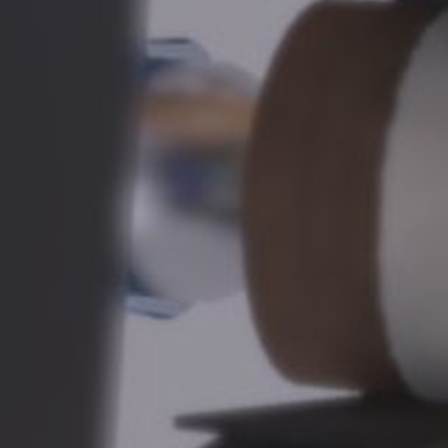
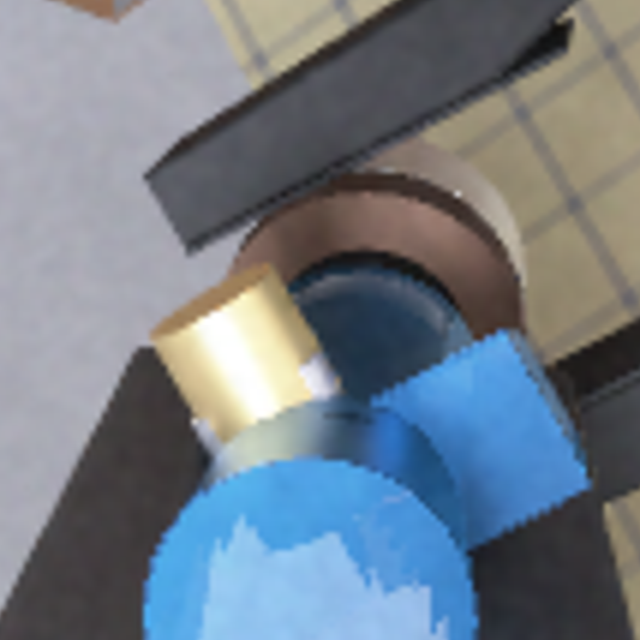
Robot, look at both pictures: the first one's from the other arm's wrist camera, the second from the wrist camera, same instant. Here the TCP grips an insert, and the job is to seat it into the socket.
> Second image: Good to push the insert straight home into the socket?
Yes. It's lined up and straight, so push it straight in.
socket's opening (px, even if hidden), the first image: (323, 192)
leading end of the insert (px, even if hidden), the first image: (280, 187)
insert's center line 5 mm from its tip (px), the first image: (205, 181)
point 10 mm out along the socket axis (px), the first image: (175, 179)
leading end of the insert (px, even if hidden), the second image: (364, 359)
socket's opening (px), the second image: (366, 349)
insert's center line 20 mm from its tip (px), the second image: (346, 445)
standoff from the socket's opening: 0.0029 m
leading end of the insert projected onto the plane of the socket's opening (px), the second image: (366, 348)
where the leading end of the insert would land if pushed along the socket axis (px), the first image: (323, 191)
